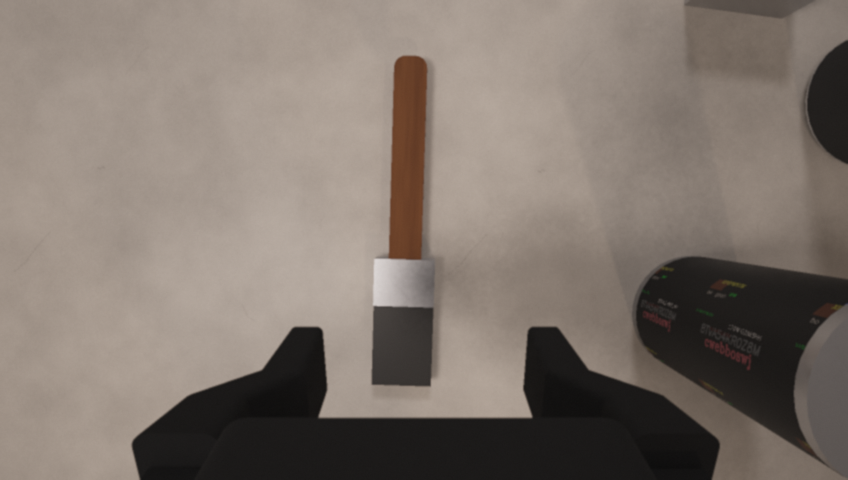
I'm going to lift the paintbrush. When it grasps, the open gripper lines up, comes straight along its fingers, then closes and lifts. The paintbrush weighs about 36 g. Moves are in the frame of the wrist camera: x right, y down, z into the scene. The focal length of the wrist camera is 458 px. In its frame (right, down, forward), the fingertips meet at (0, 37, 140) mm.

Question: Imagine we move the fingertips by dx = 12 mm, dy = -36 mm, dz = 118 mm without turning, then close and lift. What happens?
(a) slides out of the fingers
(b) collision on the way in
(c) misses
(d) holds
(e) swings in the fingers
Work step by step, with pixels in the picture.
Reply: Open fingertips: (391, 241) and (500, 241)
Their height above the table: 6 mm
Way in: a finger hits the paintbrush at (387, 267).
Answer: b
